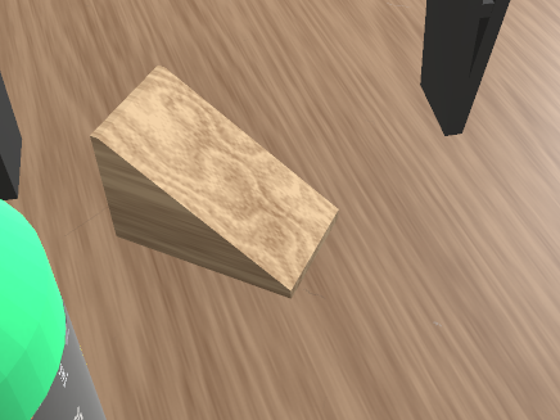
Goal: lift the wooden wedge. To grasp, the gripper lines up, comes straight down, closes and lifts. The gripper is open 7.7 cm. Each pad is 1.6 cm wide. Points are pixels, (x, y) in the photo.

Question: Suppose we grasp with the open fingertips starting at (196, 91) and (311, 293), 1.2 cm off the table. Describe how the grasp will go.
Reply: It slips out of the fingers as they lift.
